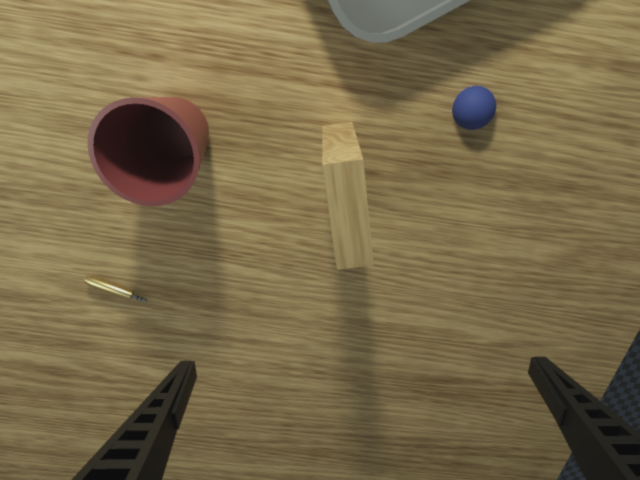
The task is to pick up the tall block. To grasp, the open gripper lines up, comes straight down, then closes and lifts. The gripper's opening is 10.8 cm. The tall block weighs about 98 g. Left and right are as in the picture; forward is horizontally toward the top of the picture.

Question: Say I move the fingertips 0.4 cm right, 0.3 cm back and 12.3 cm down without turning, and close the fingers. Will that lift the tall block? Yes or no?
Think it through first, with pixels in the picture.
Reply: Open fingertips: [258, 225] and [447, 223]
Their height above the table: 11.5 cm
Way in: clear.
Between the pads: nothing. They close 0.9 cm short of it.
Answer: No

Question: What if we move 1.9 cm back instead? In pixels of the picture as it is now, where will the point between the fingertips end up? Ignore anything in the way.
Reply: [359, 410]

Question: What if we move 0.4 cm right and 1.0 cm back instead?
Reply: [371, 390]

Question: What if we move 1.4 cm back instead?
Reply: [360, 399]

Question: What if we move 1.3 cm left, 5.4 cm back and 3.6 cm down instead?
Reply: [322, 406]
